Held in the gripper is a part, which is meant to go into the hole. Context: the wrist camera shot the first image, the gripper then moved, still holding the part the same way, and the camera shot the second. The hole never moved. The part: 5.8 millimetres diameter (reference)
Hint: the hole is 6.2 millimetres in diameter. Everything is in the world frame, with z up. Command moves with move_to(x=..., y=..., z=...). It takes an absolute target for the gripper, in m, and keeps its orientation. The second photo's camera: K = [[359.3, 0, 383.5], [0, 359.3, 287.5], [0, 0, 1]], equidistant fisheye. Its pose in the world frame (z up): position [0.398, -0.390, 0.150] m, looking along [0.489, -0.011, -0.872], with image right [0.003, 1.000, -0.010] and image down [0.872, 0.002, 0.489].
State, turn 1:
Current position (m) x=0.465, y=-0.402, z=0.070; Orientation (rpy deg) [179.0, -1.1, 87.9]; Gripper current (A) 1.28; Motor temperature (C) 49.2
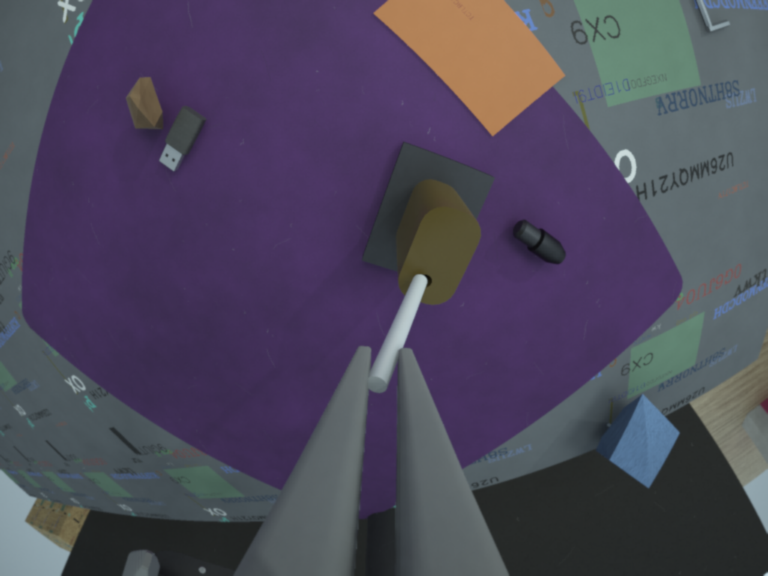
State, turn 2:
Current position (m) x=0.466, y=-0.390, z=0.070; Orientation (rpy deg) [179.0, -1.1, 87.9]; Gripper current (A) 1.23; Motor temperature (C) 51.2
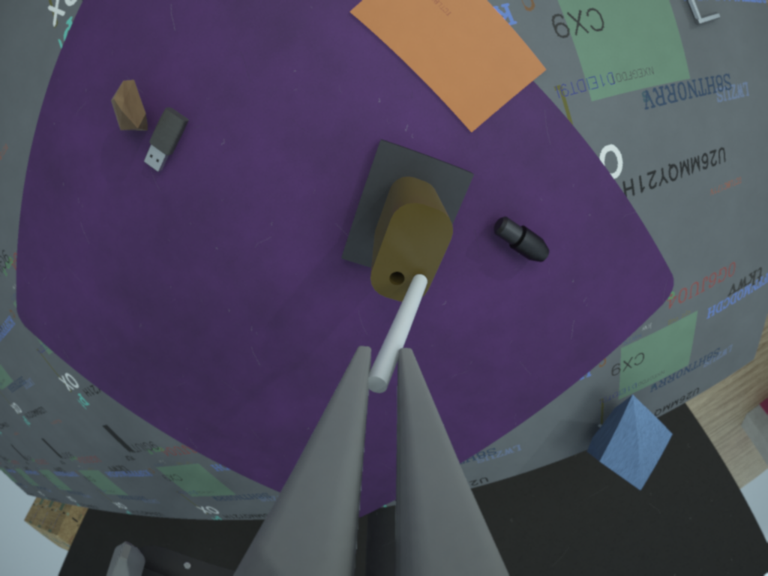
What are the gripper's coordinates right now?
x=0.466, y=-0.390, z=0.070

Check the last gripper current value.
1.23 A
